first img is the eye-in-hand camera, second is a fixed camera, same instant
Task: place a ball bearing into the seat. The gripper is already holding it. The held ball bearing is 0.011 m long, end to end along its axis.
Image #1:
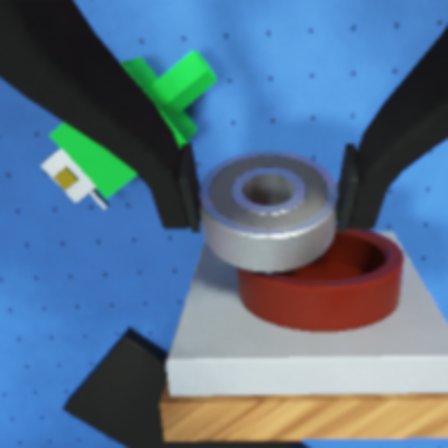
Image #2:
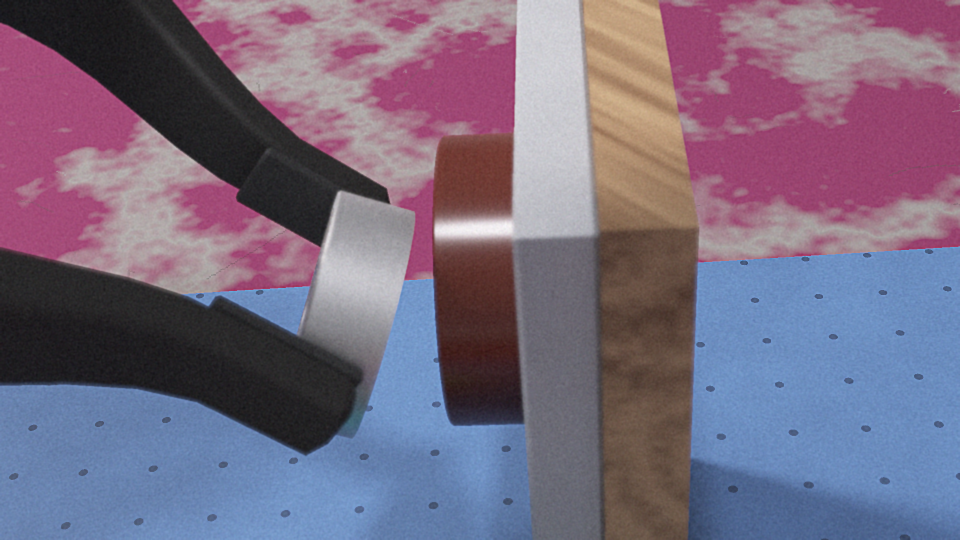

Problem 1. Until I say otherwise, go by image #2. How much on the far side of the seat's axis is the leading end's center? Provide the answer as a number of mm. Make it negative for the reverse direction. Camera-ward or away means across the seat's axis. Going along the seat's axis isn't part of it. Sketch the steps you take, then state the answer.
Image #2: leading end at (382, 324), seat at (448, 280)
Image #1: leading end at (268, 224), seat at (319, 250)
Let g be the gap along the axis, d the offset away from image #2's camera, and s the offset downward in image #2
s ≈ 6.3 mm
In image #2 it looks 10.0 mm out along the axis: 1.0 g - 0.09 d = 10.0
In image #1 it looks -13.5 mm across the axis (right is positive): 0.73 d - 0.68 s = -13.5
Solving: g = 8.9 mm, d = -12.6 mm
Final answer: -12.6
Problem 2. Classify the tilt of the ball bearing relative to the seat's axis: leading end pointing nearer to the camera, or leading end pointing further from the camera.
further
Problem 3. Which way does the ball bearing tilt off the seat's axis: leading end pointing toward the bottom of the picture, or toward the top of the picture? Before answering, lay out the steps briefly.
Leading end at (382, 324)
10 mm back along its center line: (316, 306)
If it were straight, that would be at (315, 326)
The difference has a component of 20.1 px toward the top of the picture
At about 6.77 px/mm, that's 20.1 / 6.77 = 3.0 mm
Its tail end leans asin(3.0 / 10) = 17° that way, so its leading end points toward the bottom of the picture
Final answer: down
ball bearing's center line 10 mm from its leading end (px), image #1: (268, 193)
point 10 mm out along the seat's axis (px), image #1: (320, 215)
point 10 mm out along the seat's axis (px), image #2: (385, 283)
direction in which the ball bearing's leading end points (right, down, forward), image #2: [0.95, 0.27, 0.14]
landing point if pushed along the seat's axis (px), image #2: (441, 322)
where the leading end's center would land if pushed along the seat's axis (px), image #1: (269, 255)
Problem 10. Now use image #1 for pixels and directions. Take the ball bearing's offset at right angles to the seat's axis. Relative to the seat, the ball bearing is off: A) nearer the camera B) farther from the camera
A
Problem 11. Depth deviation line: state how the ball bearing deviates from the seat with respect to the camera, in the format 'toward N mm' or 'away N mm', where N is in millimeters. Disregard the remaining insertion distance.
toward 3.4 mm
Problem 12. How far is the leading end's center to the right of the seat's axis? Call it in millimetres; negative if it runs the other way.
-13.7
